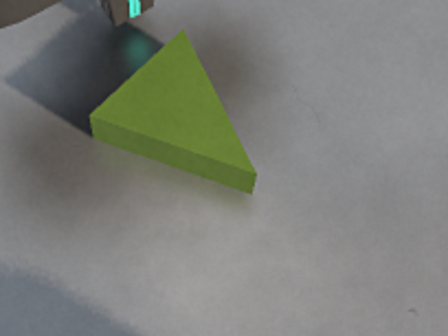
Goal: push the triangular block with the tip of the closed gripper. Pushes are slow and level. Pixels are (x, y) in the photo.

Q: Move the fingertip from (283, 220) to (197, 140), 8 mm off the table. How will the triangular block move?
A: It slides along with almost no turn.
